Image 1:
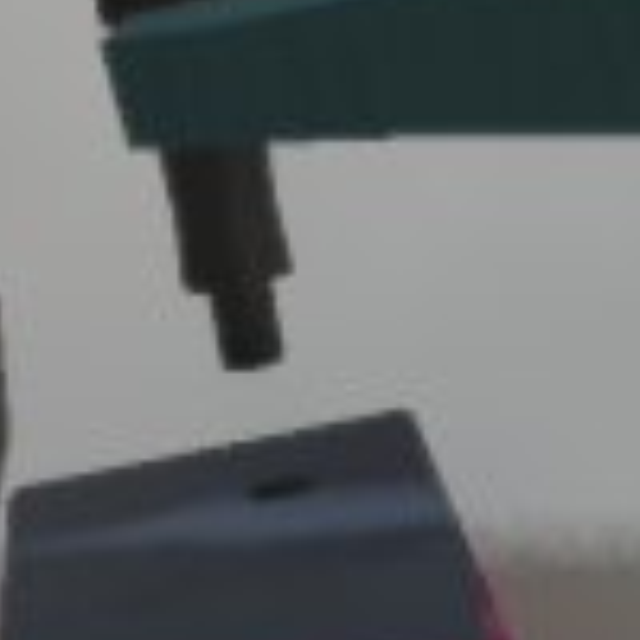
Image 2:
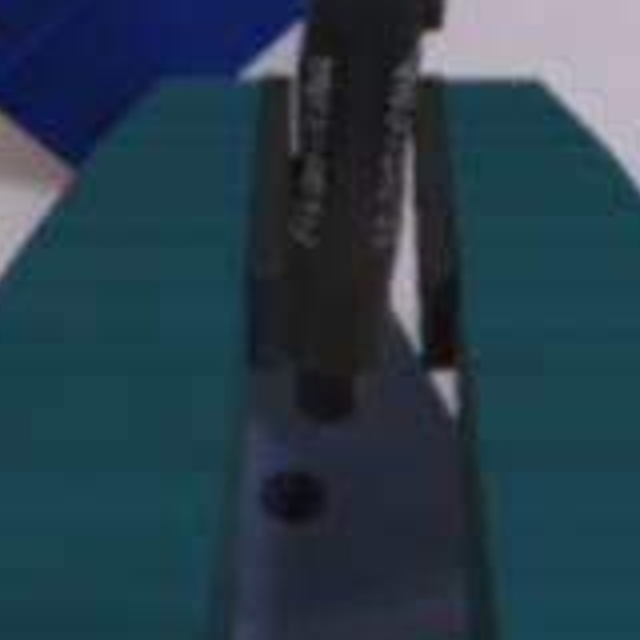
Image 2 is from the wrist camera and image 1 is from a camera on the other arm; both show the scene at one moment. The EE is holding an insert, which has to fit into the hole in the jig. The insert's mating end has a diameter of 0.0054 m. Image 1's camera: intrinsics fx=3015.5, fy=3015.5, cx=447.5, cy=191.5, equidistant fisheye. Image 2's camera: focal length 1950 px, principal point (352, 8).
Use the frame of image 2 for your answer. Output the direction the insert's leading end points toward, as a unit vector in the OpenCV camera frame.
[-0.08, 0.84, 0.54]
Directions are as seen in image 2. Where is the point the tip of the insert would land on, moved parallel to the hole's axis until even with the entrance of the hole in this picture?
(320, 488)
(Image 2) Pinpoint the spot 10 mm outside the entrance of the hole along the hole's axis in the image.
(297, 409)
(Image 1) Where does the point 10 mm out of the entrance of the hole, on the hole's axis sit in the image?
(257, 371)
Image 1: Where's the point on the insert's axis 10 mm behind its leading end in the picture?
(231, 244)
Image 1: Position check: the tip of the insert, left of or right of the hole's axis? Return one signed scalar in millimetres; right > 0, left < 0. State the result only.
-0.1
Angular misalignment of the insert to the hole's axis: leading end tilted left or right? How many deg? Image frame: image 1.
1° left
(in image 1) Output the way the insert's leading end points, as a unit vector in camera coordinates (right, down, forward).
[0.17, 0.97, 0.19]
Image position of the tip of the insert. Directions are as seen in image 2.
(326, 400)
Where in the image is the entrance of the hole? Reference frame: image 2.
(292, 495)
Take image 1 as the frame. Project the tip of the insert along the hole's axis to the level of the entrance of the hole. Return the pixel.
(278, 480)
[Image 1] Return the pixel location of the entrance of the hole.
(281, 488)
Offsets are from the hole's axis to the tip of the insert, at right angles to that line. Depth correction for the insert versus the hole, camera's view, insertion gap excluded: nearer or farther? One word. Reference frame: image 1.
nearer
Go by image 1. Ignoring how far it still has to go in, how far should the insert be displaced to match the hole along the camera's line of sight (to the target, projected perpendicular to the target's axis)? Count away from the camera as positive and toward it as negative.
-2.5 mm
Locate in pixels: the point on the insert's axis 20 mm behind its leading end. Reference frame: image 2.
(344, 210)
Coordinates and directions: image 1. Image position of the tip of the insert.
(253, 362)
